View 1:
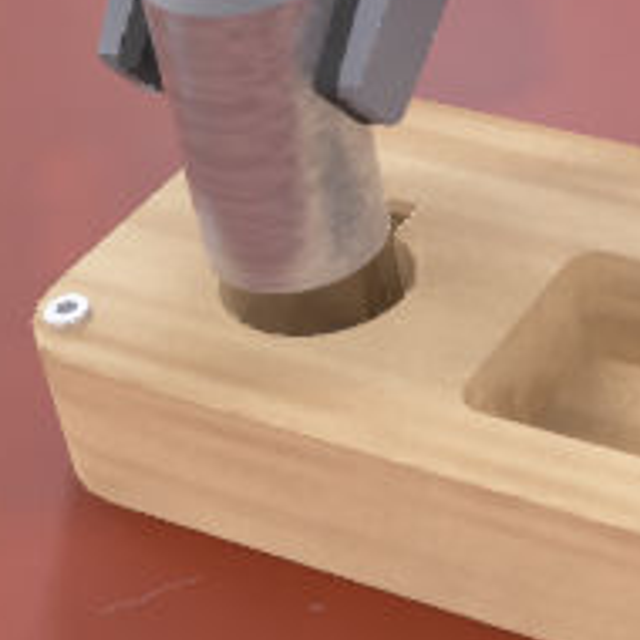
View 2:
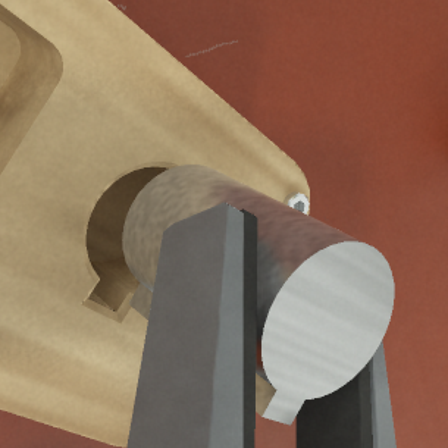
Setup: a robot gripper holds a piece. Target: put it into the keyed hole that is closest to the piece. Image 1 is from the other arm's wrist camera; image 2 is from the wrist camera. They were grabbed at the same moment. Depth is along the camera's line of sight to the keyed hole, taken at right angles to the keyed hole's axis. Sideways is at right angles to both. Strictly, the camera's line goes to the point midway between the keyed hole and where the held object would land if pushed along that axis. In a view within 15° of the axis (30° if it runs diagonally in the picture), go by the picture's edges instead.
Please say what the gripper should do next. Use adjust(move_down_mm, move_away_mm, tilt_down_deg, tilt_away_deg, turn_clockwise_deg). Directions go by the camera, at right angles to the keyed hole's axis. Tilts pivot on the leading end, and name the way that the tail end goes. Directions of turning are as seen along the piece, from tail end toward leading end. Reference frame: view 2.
adjust(2.8, 0.4, 0, 0, 5)
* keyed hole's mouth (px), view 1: (321, 270)
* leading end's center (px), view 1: (297, 235)
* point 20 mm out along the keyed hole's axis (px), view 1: (287, 104)
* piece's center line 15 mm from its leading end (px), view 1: (270, 107)
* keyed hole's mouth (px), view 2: (152, 234)
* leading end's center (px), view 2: (184, 231)
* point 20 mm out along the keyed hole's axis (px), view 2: (231, 287)
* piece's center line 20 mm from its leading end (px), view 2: (273, 286)
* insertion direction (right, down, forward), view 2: [-0.60, -0.38, 0.70]
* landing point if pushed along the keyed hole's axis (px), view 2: (161, 216)
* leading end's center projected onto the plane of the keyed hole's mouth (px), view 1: (309, 287)
